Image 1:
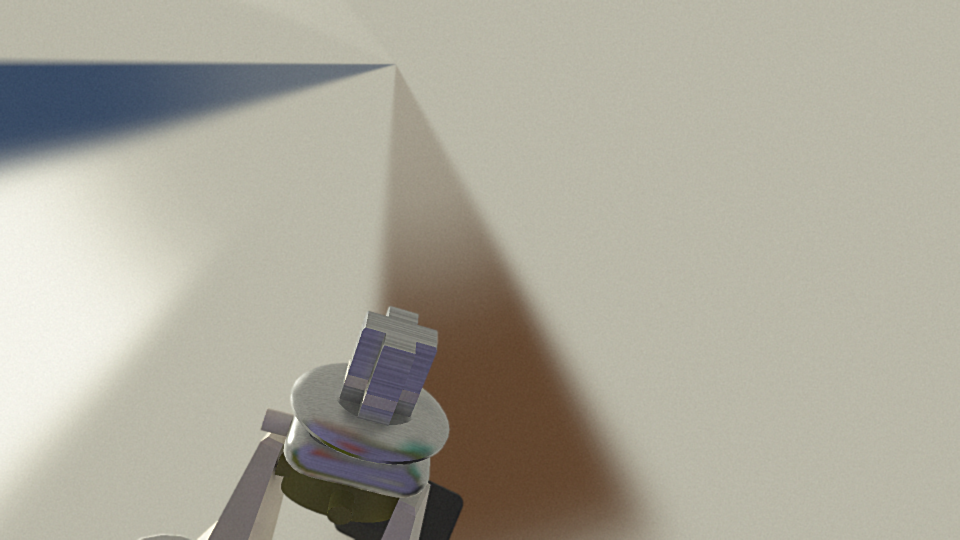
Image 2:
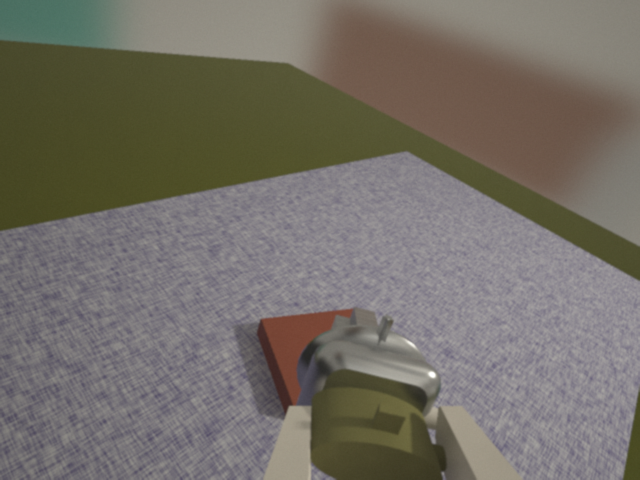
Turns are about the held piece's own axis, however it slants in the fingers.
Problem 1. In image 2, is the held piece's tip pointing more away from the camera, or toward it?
Away

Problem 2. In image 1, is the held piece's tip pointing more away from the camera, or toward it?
Toward

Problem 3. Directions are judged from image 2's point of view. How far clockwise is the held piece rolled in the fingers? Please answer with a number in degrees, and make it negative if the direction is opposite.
16
